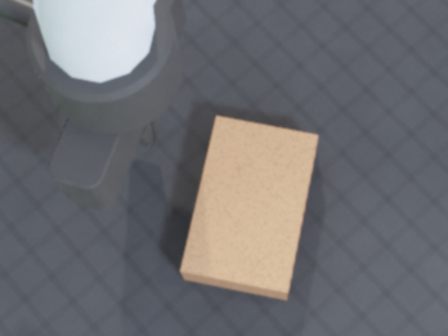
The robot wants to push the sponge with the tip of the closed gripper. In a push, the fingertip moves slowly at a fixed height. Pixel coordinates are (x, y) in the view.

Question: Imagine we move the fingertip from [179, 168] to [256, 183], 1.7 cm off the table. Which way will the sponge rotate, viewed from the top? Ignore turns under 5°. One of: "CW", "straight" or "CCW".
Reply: CW
